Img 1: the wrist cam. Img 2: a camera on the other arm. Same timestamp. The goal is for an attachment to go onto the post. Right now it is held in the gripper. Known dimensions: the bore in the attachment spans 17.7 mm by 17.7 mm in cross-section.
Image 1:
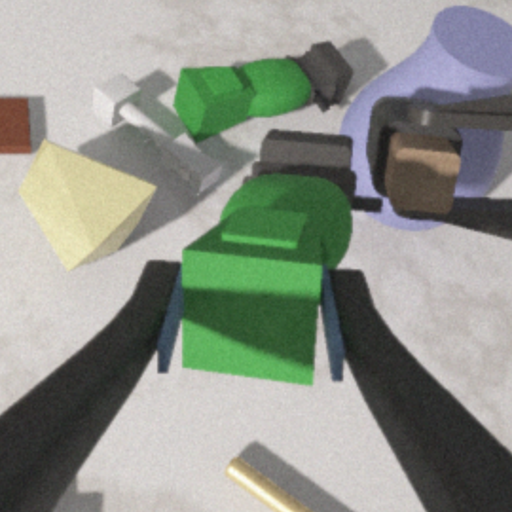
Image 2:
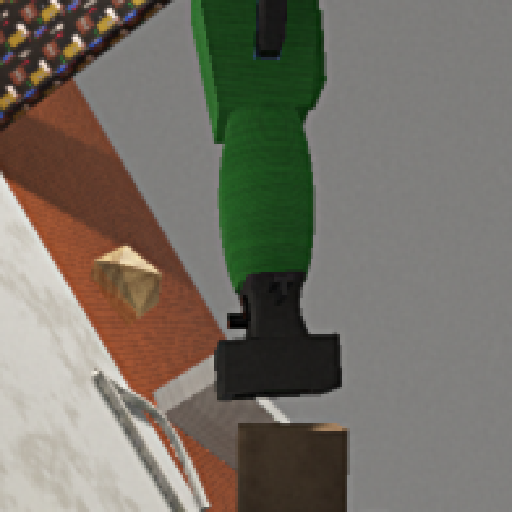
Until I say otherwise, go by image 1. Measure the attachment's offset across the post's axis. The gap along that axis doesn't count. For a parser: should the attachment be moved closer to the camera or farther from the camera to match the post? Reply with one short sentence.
It should be moved farther from the camera.

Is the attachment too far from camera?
No

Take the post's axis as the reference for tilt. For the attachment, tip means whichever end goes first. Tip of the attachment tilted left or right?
Right

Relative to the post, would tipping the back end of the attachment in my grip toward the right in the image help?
Yes

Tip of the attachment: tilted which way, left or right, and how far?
6° to the right

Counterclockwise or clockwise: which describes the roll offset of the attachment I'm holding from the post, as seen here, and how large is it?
Counterclockwise, 3°.

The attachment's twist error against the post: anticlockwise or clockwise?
The twist error is anticlockwise.

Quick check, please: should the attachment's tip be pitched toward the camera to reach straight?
No

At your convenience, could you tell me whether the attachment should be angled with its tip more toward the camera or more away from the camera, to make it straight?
Away

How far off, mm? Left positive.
30.7 mm

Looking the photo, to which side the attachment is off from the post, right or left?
Left
